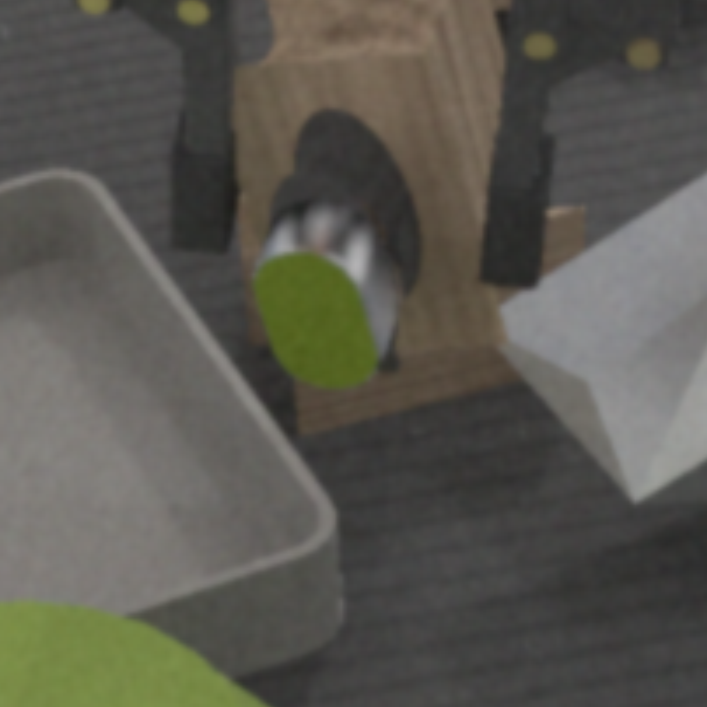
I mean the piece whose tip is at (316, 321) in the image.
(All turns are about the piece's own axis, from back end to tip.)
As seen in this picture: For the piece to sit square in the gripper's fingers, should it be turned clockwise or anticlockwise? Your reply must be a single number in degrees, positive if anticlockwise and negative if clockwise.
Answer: -17
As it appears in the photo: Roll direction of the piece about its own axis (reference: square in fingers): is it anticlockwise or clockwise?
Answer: anticlockwise
